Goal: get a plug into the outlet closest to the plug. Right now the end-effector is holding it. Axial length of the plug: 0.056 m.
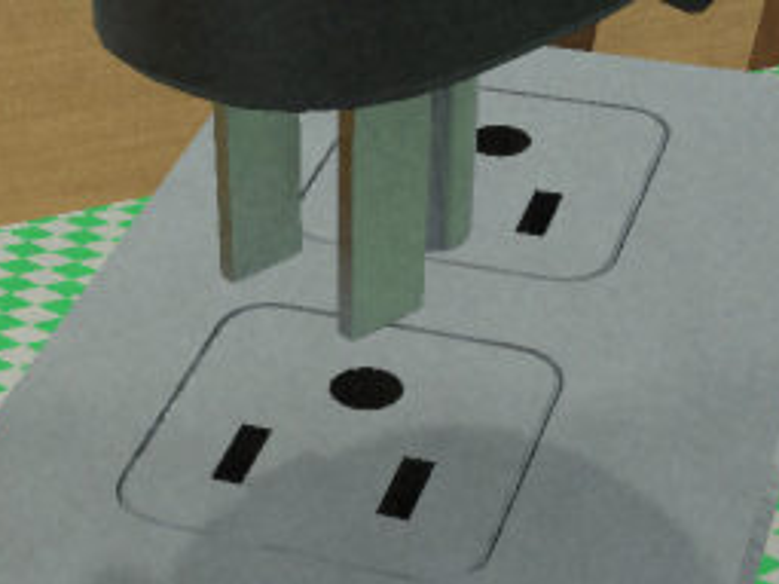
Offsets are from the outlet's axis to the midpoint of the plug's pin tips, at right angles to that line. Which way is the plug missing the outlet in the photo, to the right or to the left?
It's missing it to the right.

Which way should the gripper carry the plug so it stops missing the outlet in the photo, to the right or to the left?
It should carry it to the left.

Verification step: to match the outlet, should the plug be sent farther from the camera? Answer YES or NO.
NO

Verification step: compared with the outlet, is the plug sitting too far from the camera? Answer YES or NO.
YES

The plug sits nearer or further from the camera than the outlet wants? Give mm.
Further, 1.6 mm.

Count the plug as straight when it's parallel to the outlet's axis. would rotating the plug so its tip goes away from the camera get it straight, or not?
yes

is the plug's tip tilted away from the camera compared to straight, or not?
no

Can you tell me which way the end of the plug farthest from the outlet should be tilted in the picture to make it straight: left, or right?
Right

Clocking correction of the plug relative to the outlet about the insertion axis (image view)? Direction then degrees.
CCW 31.9 deg

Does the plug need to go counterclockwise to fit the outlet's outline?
Yes
